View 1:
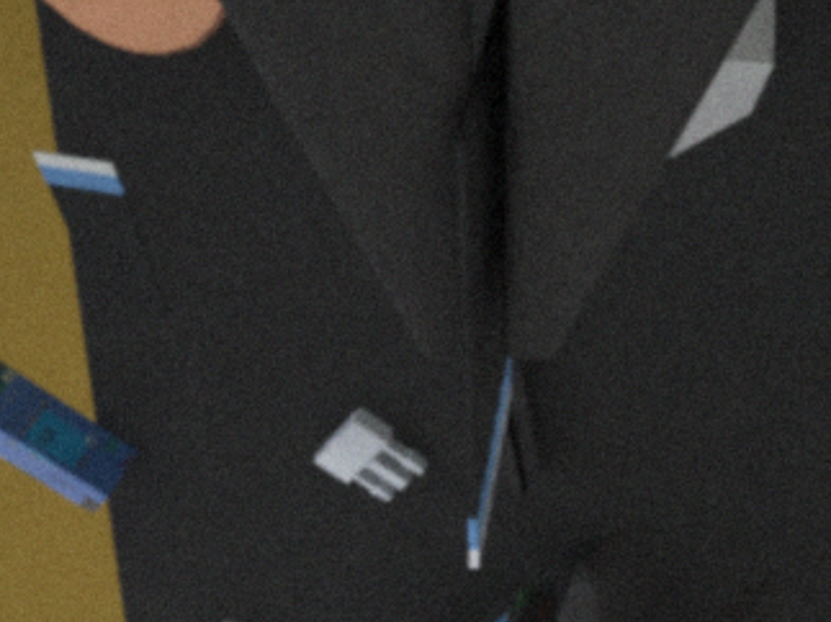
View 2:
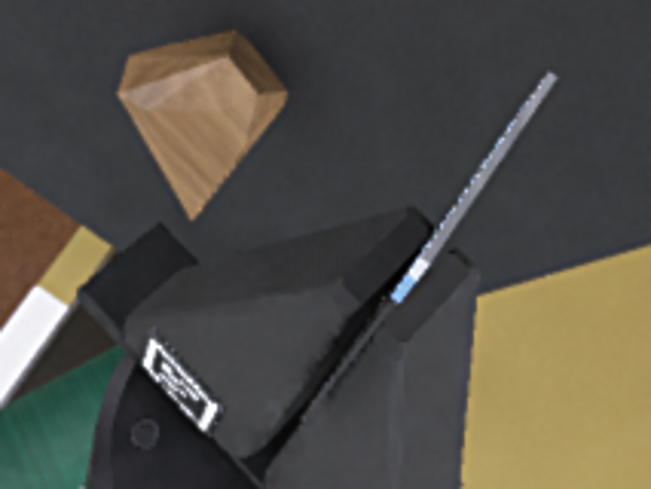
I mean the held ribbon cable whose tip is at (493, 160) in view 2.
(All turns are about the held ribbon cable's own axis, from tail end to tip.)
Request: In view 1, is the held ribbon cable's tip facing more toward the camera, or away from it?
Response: away
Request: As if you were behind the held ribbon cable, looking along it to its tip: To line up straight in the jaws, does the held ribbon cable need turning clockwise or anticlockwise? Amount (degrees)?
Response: anticlockwise, 9°
